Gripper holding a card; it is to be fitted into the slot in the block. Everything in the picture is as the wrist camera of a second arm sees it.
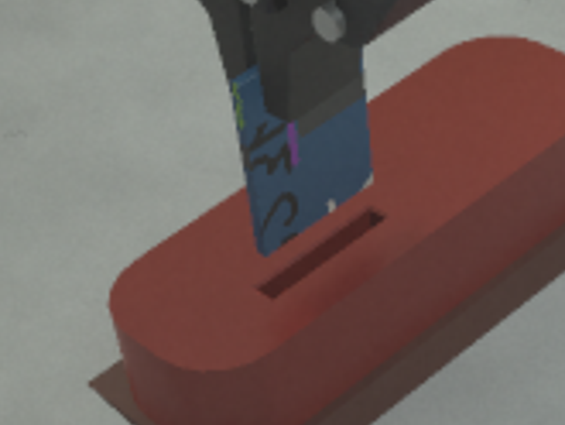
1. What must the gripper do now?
It's lined up and straight, so push it straight in.
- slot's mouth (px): (322, 251)
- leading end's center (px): (316, 217)
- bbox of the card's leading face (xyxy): [257, 178, 373, 258]
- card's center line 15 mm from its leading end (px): (306, 140)
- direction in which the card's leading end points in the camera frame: [0.16, 0.67, 0.72]
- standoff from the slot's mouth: 7 mm
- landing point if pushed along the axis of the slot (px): (320, 252)
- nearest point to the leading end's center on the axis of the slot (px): (317, 216)
